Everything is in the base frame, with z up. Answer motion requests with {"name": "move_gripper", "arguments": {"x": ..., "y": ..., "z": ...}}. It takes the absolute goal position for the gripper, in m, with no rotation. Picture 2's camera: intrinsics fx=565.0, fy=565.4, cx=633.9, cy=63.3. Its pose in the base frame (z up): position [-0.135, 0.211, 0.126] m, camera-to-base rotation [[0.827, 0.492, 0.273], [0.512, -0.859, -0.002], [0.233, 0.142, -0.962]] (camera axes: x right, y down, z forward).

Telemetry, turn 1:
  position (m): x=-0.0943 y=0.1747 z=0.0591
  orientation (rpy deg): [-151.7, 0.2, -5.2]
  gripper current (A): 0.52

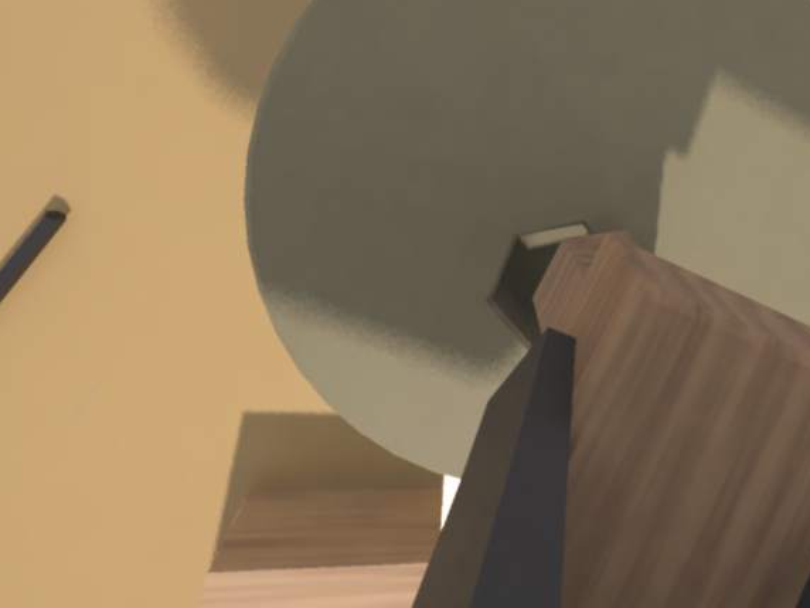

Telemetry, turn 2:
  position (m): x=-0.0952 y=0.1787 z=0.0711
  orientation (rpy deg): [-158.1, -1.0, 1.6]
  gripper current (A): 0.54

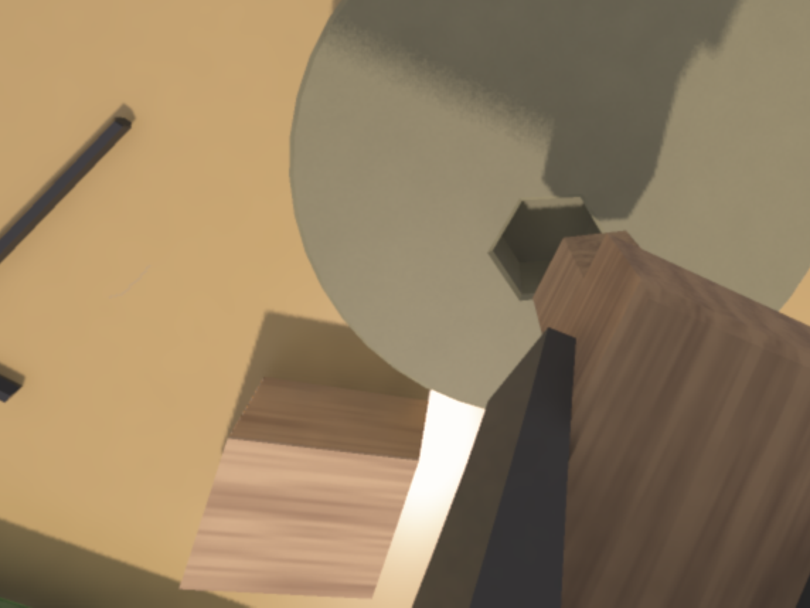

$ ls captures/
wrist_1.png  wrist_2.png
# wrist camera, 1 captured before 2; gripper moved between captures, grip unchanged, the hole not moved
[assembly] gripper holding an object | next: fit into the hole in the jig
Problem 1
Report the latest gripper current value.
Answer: 0.54 A
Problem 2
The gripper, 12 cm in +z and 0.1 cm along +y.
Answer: {"name": "move_gripper", "arguments": {"x": -0.0952, "y": 0.1797, "z": 0.1911}}
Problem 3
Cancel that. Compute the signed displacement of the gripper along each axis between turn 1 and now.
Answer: x=-0.0009 y=0.0040 z=0.0120
